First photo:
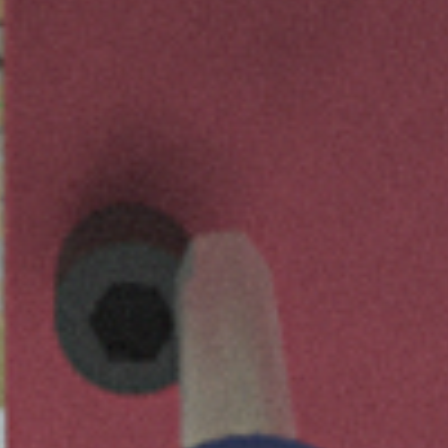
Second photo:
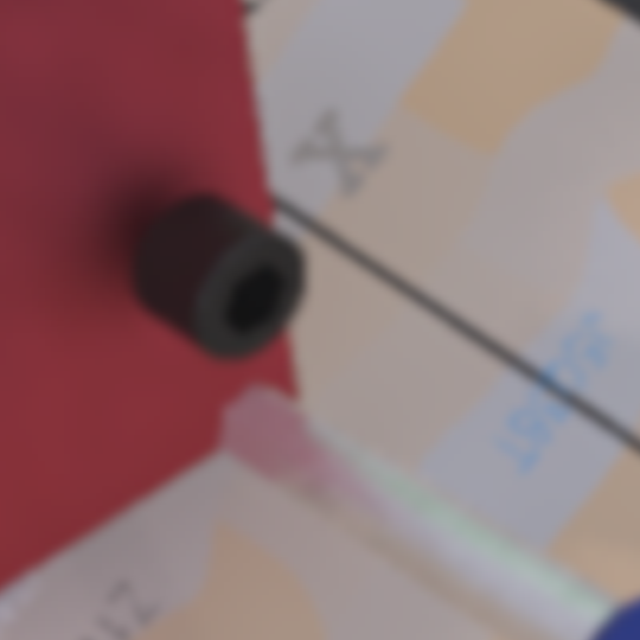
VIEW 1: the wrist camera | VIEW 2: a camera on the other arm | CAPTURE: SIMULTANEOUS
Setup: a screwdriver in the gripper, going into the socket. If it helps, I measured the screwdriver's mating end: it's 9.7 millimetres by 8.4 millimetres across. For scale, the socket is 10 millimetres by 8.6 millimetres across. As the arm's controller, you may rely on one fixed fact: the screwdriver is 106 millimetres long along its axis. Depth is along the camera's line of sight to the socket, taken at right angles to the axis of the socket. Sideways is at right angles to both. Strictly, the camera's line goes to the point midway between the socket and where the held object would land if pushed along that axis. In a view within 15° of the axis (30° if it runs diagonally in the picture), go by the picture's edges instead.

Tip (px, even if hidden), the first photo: [222, 272]
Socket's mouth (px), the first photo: [132, 323]
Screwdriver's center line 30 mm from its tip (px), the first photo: [235, 404]
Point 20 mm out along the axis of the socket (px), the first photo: [137, 401]
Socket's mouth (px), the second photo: [254, 299]
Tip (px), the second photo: [247, 418]
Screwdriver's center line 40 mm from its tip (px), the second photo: [512, 589]
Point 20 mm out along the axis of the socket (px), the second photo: [375, 376]
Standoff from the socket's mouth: 7.2 mm
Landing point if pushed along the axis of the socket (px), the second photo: [207, 390]
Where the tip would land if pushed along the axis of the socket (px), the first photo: [218, 247]
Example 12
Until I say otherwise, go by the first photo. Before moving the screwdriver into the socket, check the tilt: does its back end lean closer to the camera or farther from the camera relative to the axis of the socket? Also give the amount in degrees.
Farther, 1.2°
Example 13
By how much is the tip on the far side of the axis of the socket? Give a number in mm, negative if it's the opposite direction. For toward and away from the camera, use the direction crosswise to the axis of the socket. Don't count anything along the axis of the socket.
-6.9
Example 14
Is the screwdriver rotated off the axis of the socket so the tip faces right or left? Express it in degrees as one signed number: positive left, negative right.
-1.7
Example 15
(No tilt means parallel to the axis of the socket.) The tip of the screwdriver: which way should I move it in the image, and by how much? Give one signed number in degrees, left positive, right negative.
1.7°
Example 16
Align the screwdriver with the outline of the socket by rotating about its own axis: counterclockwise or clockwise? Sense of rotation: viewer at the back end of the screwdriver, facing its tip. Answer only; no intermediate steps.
Clockwise
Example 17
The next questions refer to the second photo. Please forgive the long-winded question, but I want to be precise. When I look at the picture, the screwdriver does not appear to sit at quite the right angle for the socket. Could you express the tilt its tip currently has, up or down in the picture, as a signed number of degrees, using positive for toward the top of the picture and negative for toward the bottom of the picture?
-2.1°
